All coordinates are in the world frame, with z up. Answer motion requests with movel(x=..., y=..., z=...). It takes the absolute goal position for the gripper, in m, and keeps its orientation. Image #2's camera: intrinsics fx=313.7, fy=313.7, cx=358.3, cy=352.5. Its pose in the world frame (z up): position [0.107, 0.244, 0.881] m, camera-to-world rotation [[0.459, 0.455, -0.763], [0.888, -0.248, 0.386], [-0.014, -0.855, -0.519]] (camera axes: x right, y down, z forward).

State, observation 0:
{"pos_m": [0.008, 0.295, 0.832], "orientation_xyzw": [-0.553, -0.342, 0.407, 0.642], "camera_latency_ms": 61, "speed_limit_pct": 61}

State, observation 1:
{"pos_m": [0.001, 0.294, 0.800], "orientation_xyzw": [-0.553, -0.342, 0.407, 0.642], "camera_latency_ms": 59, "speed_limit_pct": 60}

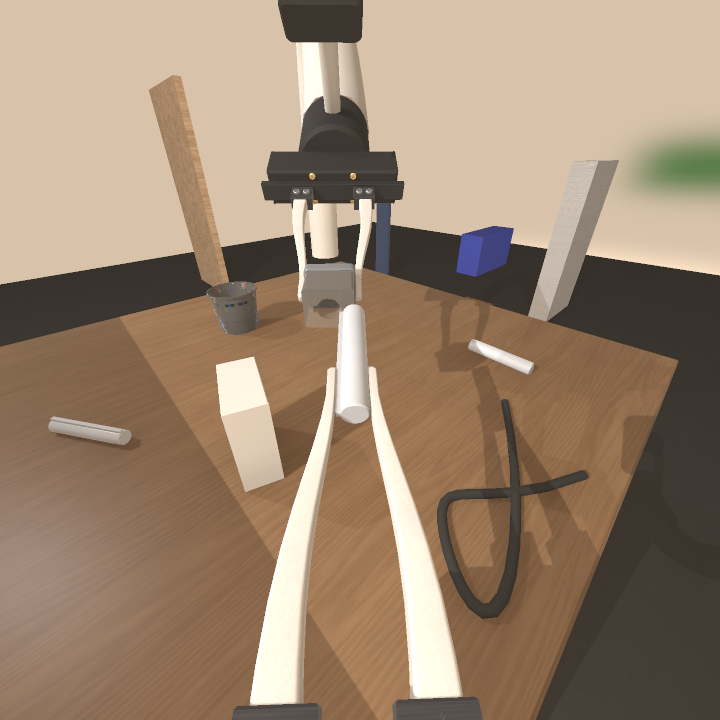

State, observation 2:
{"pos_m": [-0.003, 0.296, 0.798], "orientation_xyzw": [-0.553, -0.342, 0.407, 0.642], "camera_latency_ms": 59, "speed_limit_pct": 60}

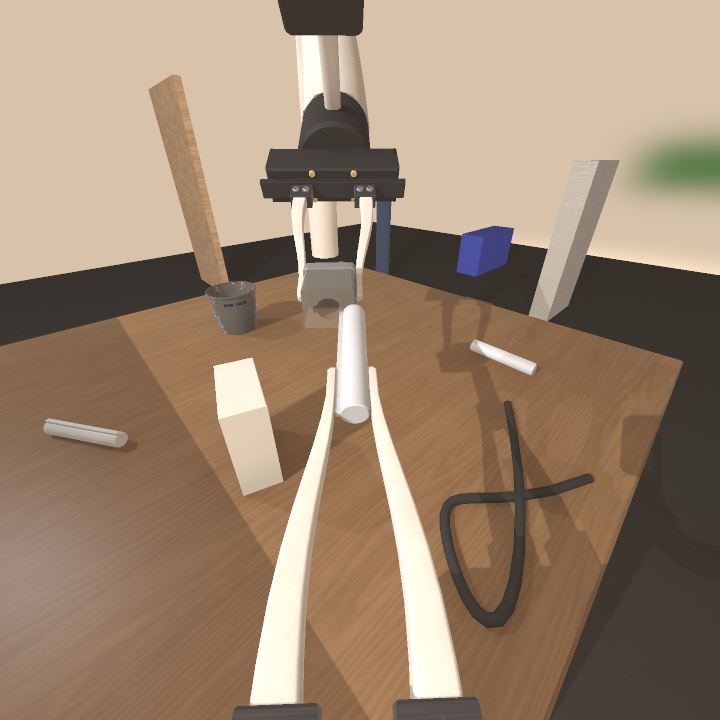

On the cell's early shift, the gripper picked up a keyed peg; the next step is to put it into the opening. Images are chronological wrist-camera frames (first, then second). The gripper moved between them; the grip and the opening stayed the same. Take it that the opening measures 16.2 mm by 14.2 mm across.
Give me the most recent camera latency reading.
59 ms
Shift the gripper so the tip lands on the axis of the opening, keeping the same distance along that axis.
movel(x=-0.009, y=0.283, z=0.800)
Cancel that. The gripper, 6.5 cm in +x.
movel(x=0.062, y=0.296, z=0.798)
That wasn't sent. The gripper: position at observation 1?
[0.001, 0.294, 0.800]
